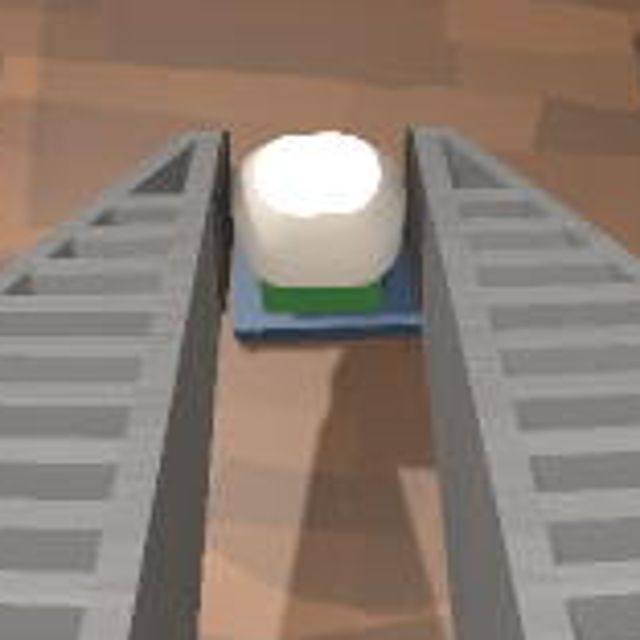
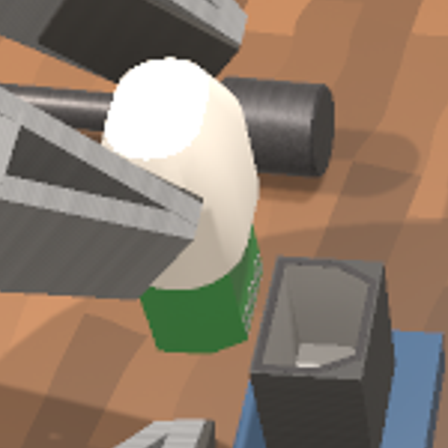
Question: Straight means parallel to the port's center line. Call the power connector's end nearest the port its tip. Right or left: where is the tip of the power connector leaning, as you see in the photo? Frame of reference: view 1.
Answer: left
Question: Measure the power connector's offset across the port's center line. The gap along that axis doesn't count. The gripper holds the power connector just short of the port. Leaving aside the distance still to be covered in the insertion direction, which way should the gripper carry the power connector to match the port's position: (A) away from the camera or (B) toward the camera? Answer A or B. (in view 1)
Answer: A
